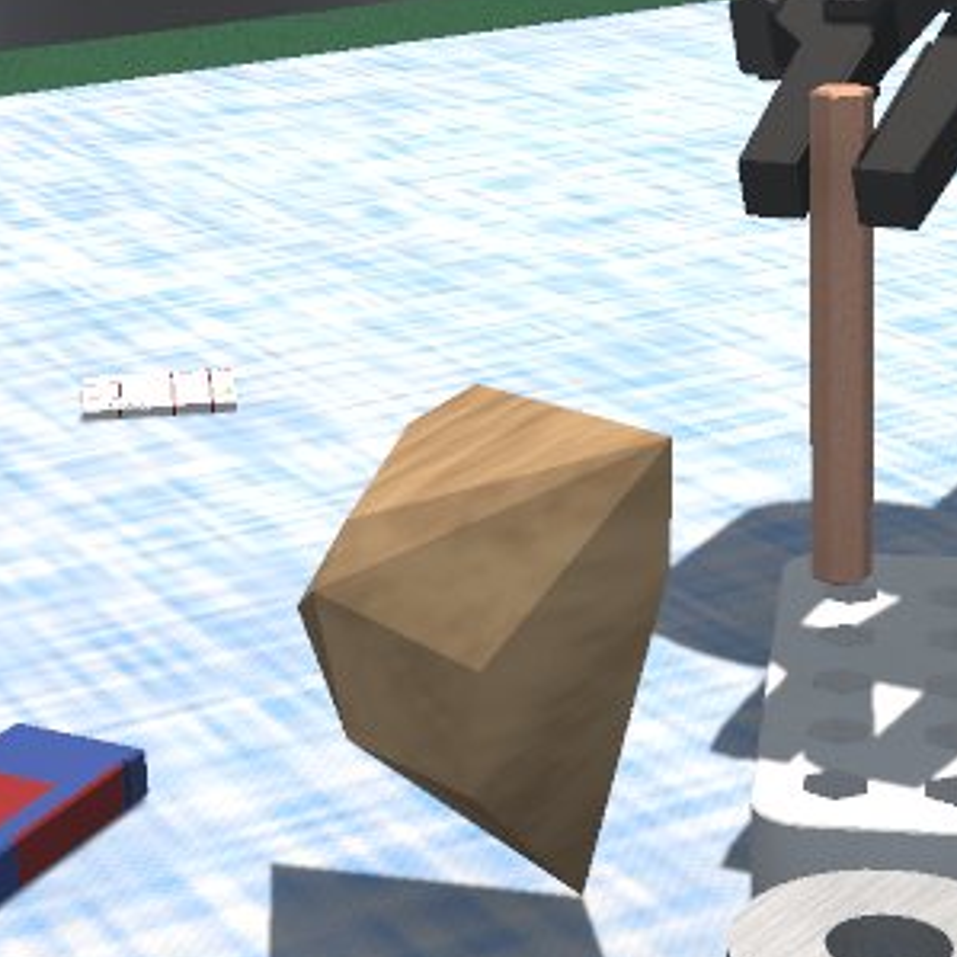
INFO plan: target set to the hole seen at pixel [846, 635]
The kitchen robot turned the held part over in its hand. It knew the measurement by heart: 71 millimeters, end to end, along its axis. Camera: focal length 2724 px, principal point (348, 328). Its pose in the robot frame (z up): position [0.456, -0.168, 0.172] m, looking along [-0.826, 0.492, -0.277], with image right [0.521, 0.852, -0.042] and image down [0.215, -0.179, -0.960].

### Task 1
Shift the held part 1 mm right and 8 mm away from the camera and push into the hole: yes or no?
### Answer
No. Swing the held part's upper end 2.7° toward the camera, pivoting on its tip. Roll it 18.3° counterclockwise, as seen from its upper end. Then make that move, and guide it straight in.
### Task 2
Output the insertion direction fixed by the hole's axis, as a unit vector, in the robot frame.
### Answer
[0.00, 0.00, -1.00]
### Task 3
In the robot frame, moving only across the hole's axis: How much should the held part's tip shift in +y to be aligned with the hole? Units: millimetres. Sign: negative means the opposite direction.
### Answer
6
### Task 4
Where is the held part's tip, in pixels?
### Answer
(841, 577)
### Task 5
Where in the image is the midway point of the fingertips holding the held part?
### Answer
(827, 194)
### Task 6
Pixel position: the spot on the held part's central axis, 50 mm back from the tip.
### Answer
(842, 235)
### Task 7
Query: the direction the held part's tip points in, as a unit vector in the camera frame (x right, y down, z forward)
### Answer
[0.04, 0.97, 0.23]
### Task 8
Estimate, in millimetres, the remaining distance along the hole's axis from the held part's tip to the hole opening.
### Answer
12 mm
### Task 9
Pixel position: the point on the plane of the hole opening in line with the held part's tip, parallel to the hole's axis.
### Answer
(841, 656)
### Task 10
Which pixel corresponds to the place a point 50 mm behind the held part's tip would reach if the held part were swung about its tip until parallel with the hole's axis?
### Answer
(844, 239)
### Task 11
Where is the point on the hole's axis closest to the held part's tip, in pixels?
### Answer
(847, 557)
